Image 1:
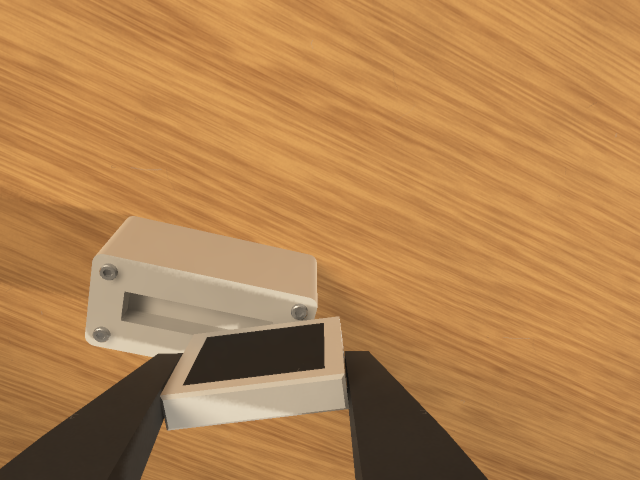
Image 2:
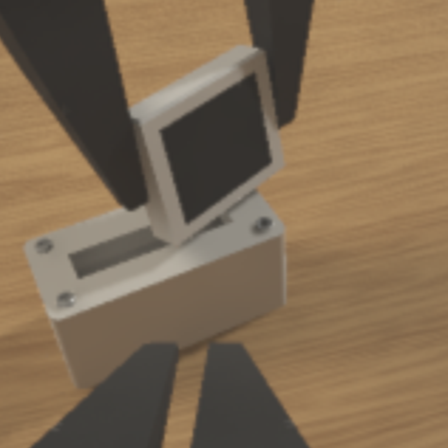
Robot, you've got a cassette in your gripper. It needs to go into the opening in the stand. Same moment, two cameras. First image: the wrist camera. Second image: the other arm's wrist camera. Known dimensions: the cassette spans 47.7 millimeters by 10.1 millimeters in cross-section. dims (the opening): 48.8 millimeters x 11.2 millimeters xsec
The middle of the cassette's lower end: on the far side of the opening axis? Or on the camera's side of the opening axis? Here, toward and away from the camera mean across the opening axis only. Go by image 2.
far side

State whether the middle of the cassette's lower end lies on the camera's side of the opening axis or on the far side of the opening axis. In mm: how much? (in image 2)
8 mm to the far side

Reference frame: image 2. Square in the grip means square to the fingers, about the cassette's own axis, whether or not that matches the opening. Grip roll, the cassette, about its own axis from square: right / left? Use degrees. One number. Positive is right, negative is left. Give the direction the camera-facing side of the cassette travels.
+7.0

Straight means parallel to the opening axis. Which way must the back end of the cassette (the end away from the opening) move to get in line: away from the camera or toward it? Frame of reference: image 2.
Toward it

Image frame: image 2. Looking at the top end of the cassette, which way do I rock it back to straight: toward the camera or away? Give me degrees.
Toward the camera, 8.4°

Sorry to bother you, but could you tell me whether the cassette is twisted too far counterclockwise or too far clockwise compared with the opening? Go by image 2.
Counterclockwise

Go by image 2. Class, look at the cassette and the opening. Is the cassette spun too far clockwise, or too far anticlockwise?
anticlockwise

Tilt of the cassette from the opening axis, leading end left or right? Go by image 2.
right
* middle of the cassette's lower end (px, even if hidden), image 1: x=269, y=338
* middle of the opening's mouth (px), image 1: x=197, y=321
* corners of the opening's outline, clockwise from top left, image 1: x=124, y=291, x=273, y=322, x=266, y=349, x=120, y=320
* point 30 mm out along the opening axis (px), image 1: x=176, y=377
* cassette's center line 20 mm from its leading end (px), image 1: x=262, y=365
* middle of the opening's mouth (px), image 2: x=151, y=237
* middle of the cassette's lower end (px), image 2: x=222, y=201
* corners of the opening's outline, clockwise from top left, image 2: x=67, y=254, x=218, y=200, x=233, y=221, x=78, y=279
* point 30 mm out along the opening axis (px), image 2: x=137, y=161
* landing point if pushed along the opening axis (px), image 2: x=223, y=209
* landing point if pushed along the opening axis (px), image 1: x=269, y=333
